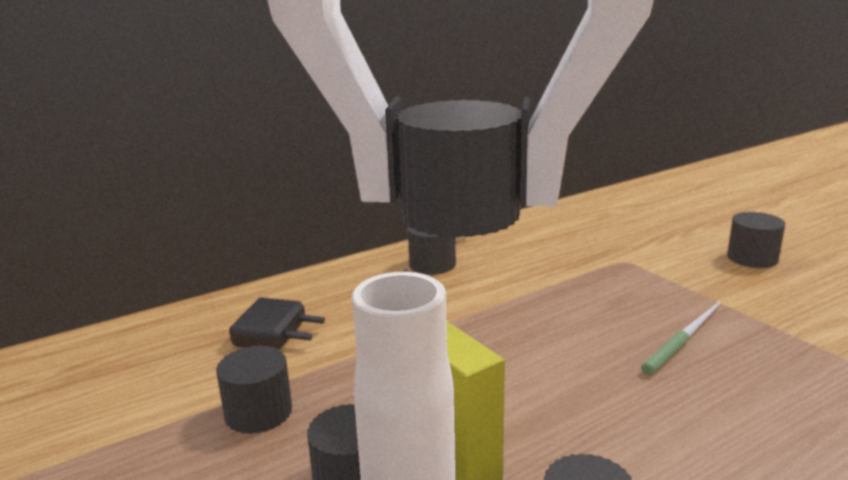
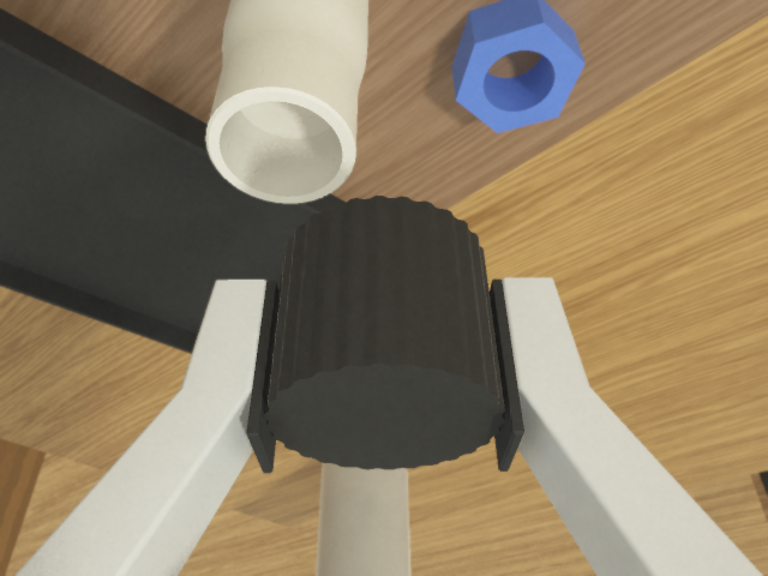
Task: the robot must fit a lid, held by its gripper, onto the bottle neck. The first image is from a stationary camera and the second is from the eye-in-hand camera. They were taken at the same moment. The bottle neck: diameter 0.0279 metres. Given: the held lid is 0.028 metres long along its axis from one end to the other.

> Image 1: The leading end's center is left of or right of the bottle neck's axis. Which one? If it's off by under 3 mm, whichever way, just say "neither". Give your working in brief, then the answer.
Leading end at [460, 213], bottle neck at [398, 292]
Gap along the axis ≈ 26.5 mm
Pushed straight on, it lands at [461, 298]
Its miss has a component of 62.5 px right
Scale that way ≈ 3.39 px/mm
Offset = 62.5 / 3.39 = 18.4 mm
=> Right
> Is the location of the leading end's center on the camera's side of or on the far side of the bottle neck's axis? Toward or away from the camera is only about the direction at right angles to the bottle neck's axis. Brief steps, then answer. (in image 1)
Image 1: leading end at [460, 213], bottle neck at [398, 292]
Image 2: leading end at [383, 267], bottle neck at [281, 152]
Let g be the gap along the axis, d the offset away from image 1's camera, and s the offset to the right in image 1
s ≈ 18.4 mm
In image 1 it looks 20.7 mm out along the axis: 0.89 g + 0.46 d - 0.02 s = 20.7
In image 2 it looks 15.5 mm out along the axis: 0.66 g - 0.69 d - 0.3 s = 15.5
Solving: g = 26.4 mm, d = -5.2 mm
=> Camera's side
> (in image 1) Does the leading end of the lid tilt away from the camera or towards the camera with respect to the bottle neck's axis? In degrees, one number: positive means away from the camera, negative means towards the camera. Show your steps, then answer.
Leading end at [460, 213]
20 mm back along its center line: [459, 143]
If it were straight, that would be at [459, 143]
The difference has a component of 0.0 px towards the camera
At about 1.06 px/mm, that's 0.0 / 1.06 = 0.0 mm
Its tail end leans asin(0.0 / 20) = 0° that way
=> 0
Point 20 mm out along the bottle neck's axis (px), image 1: [395, 230]
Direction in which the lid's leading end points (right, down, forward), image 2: [-0.01, -0.79, 0.61]
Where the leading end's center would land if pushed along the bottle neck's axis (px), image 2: [383, 160]
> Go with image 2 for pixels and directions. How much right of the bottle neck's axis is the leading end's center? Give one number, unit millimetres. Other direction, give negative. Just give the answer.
19.1
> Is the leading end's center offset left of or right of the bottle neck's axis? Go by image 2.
Right
